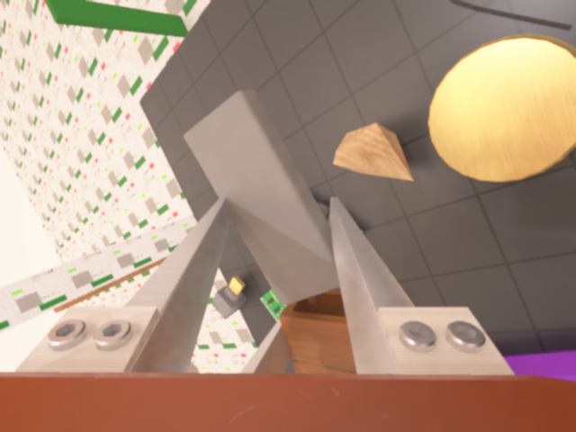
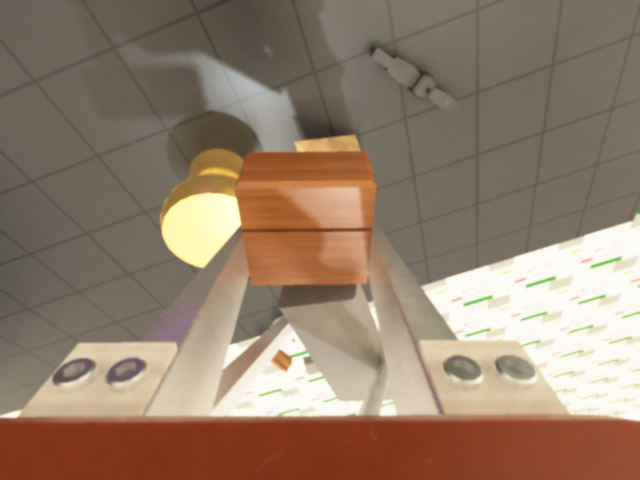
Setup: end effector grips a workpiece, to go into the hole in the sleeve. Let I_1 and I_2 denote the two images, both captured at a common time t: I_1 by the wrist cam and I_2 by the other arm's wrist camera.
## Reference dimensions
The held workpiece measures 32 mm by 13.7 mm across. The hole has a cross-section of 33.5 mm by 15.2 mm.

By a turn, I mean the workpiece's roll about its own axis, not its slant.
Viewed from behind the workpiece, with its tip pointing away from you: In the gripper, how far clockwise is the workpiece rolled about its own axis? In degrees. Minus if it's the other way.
24
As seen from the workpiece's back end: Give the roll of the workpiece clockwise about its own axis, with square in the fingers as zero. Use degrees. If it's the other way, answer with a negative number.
24
